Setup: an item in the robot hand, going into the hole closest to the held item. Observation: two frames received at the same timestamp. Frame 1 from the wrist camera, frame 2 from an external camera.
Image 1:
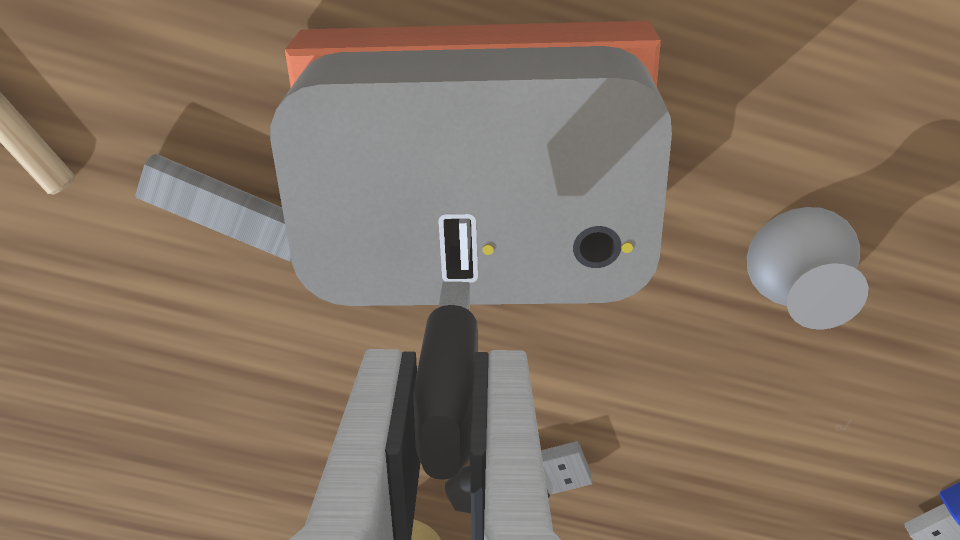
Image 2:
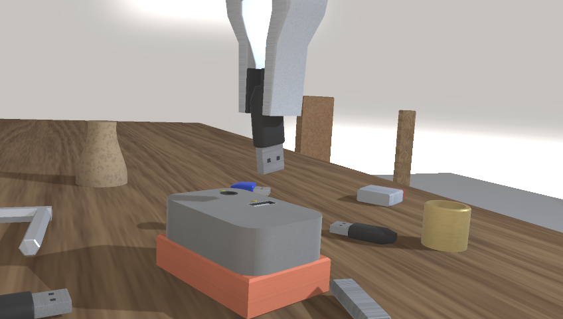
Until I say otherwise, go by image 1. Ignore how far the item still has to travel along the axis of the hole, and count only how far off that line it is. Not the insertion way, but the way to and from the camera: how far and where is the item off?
4.3 mm too far from the camera

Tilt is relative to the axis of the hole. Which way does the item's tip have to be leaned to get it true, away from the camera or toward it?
Toward

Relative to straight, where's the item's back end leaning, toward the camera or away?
It's leaning toward the camera.

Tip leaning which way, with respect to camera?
Away from the camera.

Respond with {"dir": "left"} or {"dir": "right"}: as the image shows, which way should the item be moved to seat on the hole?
{"dir": "left"}

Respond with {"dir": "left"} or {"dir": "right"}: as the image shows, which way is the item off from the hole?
{"dir": "right"}
